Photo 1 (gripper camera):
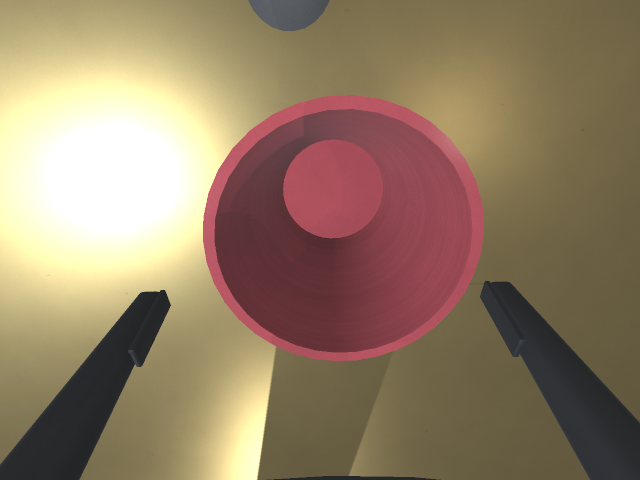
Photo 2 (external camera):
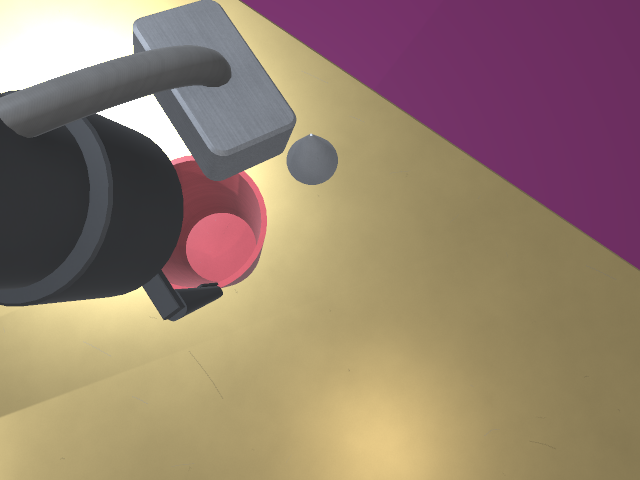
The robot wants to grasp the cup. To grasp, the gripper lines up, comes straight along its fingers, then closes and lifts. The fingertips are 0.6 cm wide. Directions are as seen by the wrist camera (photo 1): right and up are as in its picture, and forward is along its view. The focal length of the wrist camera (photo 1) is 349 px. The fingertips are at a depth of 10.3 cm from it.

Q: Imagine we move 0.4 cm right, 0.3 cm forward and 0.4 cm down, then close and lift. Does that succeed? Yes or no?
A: No

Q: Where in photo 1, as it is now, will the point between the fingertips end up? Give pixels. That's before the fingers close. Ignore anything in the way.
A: (339, 303)

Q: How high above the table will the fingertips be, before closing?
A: 9.4 cm

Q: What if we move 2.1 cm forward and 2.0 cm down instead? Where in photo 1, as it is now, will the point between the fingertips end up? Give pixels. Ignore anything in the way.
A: (323, 341)

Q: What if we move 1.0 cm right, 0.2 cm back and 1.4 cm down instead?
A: (358, 343)

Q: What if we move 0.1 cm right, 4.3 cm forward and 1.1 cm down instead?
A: (325, 302)

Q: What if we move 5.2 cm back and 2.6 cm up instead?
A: (329, 168)
